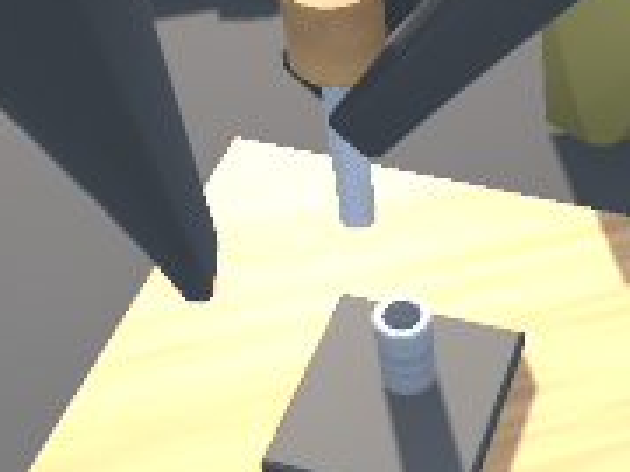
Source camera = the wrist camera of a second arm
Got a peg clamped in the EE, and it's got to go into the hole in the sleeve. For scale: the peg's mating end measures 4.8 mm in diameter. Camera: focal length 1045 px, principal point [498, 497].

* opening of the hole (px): [402, 315]
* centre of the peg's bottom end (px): [358, 217]
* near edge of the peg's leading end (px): [359, 229]
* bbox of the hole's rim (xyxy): [382, 300, 421, 330]
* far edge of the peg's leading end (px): [357, 204]
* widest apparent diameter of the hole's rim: 40 px
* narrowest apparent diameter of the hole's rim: 30 px
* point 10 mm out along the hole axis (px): [396, 266]
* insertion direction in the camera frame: [0.00, 0.53, 0.85]
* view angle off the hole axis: 41.9 degrees

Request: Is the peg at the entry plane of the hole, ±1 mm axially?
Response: no
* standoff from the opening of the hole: 20 mm
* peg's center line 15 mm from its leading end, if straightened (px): [344, 121]
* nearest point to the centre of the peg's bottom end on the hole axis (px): [390, 212]
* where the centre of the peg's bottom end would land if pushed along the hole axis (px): [373, 319]

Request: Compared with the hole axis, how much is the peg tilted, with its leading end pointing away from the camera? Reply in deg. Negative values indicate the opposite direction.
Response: -1.7
